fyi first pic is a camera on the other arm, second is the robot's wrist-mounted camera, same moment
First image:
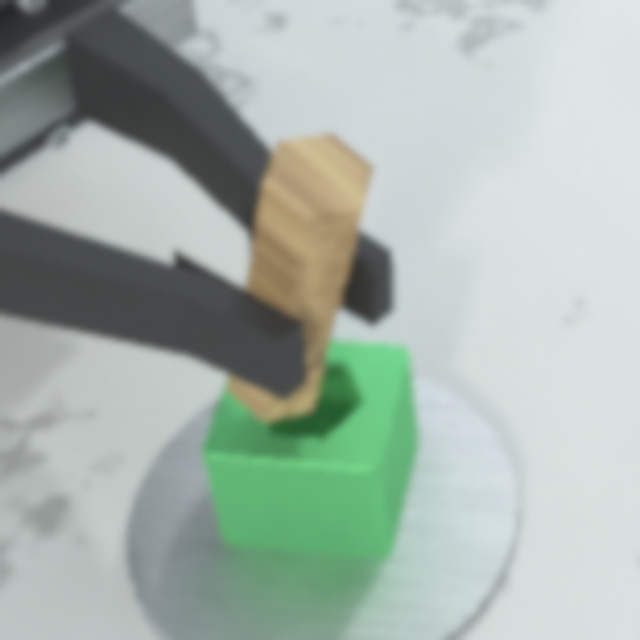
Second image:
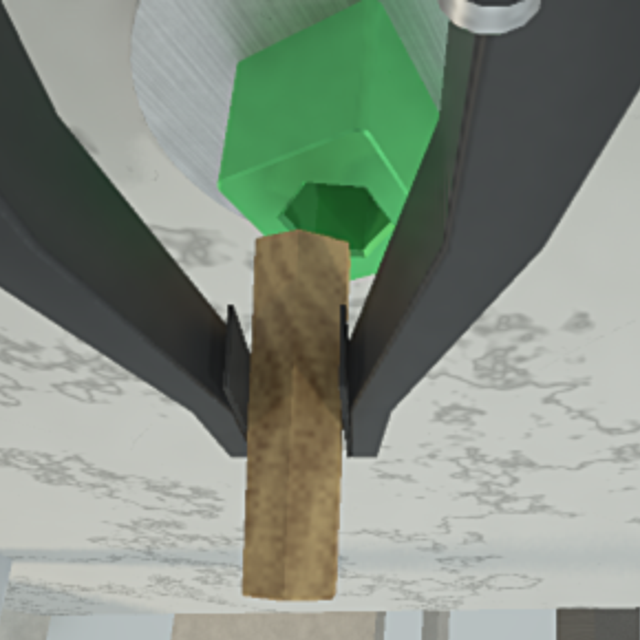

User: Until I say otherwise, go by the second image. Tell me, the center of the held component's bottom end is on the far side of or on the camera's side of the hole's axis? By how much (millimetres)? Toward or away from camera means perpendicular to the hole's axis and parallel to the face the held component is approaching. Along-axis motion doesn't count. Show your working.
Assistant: The second image: tip at (304, 248), hole at (336, 222)
The first image: tip at (275, 379), hole at (307, 397)
Let g be the gap along the axis, d the offset away from the second image's camera, and s the offset to the right in the second image
s ≈ -4.4 mm
In the second image it looks 4.3 mm out along the axis: 0.78 g + 0.62 d + 0.01 s = 4.3
In the first image it looks 3.7 mm out along the axis: 0.66 g - 0.64 d + 0.39 s = 3.7
Solving: g = 6.8 mm, d = -1.5 mm
Answer: 1.5 mm to the camera's side
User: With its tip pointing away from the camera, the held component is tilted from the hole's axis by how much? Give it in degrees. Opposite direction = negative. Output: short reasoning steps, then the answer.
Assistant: If it were straight, the held component would be seen about 54° from end-on
It's seen about 70° from end-on
Its tail end leans 70 - 54 = 16° away from the camera, so its tip points towards the camera
Answer: -16
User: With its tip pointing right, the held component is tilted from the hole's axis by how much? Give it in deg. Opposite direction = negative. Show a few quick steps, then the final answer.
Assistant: Tip at (304, 248)
50 mm back along its center line: (291, 575)
If it were straight, that would be at (266, 568)
The difference has a component of 25.1 px right
At about 6.98 px/mm, that's 25.1 / 6.98 = 3.6 mm
Its tail end leans asin(3.6 / 50) = 4° that way, so its tip points left
Answer: -4
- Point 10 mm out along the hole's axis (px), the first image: (300, 355)
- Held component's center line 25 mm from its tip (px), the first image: (294, 290)
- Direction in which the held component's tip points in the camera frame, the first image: [-0.24, 0.65, 0.72]
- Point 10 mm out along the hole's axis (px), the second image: (330, 277)
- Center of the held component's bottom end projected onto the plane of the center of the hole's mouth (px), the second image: (309, 211)
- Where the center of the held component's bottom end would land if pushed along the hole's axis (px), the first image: (280, 408)
